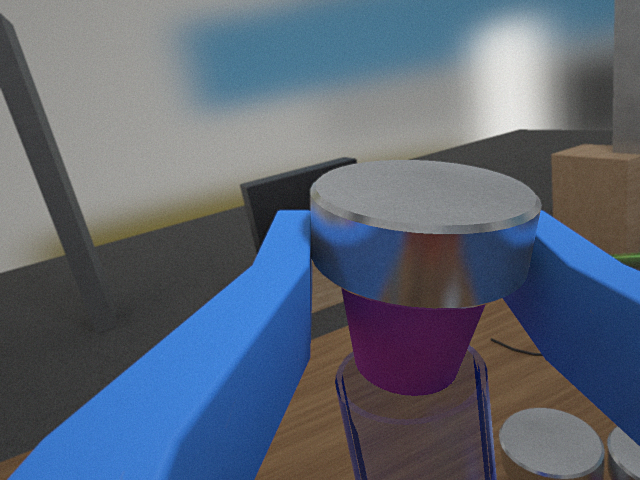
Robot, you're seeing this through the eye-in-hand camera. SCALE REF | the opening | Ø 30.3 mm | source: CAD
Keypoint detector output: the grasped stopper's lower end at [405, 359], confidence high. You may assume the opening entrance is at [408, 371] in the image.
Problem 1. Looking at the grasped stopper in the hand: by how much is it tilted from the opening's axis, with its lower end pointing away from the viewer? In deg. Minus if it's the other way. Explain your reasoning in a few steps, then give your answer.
If it were straight, the grasped stopper would be seen about 56° from end-on
It's seen about 52° from end-on
Its top leans 56 - 52 = 4° toward the viewer, so its lower end points away from the viewer
Final answer: 4
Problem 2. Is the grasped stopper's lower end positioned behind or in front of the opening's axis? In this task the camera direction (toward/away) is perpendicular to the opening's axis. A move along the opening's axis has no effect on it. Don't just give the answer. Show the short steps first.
Lower end at [405, 359], opening at [408, 371]
Gap along the axis ≈ 2.5 mm
Pushed straight in, it lands at [406, 369]
Its miss has a component of 2.4 px away from the viewer
Scale that way ≈ 2.71 px/mm
Offset = 2.4 / 2.71 = 0.9 mm
Final answer: Behind
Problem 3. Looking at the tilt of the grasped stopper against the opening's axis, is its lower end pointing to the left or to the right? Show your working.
Lower end at [405, 359]
30 mm back along its center line: [416, 236]
If it were straight, that would be at [386, 234]
The difference has a component of 29.3 px to the right
At about 5.08 px/mm, that's 29.3 / 5.08 = 5.8 mm
Its top leans asin(5.8 / 30) = 11° that way, so its lower end points to the left
Final answer: Left
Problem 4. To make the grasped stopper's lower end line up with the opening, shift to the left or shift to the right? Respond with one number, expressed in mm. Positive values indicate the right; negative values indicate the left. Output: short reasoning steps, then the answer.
Lower end at [405, 359], opening at [408, 371]
Gap along the axis ≈ 2.5 mm
Pushed straight in, it lands at [406, 369]
Its miss has a component of 1.4 px to the left
Scale that way ≈ 4.52 px/mm
Offset = 1.4 / 4.52 = 0.3 mm
Final answer: 0.3
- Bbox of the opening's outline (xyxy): [342, 334, 479, 419]
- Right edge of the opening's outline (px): [478, 364]
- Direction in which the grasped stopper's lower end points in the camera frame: [0.00, 0.92, 0.40]
